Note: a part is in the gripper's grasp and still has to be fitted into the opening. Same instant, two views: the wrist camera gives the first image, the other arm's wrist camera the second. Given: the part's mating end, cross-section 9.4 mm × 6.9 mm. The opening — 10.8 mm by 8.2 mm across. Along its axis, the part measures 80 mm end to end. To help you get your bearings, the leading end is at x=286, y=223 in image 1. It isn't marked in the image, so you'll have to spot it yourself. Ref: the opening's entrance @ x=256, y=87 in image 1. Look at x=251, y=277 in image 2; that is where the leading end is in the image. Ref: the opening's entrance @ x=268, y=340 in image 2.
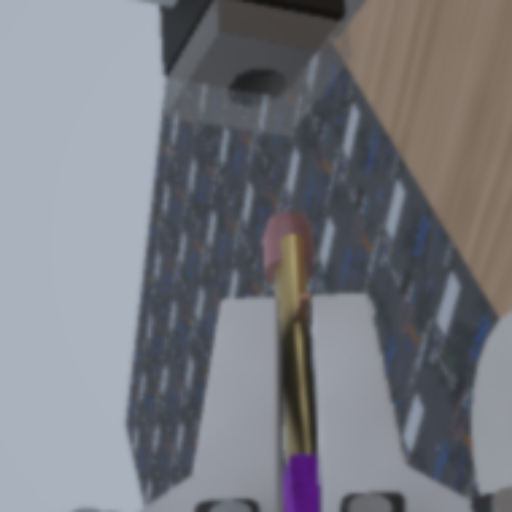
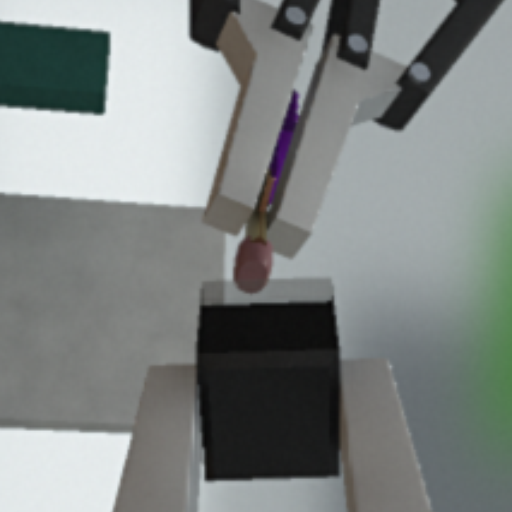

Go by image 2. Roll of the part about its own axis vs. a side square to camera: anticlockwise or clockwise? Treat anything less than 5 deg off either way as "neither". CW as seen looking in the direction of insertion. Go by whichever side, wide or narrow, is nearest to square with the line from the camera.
Anticlockwise
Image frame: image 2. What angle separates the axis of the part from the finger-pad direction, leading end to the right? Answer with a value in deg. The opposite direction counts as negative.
+1.8
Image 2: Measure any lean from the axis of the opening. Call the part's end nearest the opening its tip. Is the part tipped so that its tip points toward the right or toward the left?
Its tip points toward the left.
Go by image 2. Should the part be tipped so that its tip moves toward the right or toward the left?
Its tip should move toward the right.
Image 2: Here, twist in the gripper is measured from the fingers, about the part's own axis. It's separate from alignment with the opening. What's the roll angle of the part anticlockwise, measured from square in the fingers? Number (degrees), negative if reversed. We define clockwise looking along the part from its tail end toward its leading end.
-8.5
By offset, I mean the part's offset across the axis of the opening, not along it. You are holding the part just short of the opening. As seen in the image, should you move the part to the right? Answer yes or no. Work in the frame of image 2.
Yes
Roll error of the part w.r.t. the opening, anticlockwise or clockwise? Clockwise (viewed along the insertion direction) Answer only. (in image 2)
Anticlockwise
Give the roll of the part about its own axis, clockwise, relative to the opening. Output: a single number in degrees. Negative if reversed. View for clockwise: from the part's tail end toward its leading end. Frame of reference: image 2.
-16.7
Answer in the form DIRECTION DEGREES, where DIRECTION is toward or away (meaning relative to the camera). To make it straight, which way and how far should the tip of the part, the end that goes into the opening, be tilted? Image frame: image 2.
toward 1.7
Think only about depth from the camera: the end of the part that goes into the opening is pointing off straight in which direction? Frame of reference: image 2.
Away from the camera
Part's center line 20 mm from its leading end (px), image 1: x=295, y=348
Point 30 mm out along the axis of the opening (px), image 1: x=272, y=264
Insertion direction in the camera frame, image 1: [-0.11, -0.90, 0.43]
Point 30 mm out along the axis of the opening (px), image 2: x=267, y=258
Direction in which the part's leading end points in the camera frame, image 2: [-0.02, 0.52, -0.85]
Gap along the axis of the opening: 23.0 mm
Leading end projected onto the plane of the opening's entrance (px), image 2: x=251, y=342
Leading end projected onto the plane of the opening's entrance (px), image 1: x=273, y=91
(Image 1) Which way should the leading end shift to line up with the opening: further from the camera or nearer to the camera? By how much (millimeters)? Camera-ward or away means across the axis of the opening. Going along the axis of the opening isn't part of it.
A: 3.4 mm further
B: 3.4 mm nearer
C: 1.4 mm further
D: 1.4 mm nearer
D
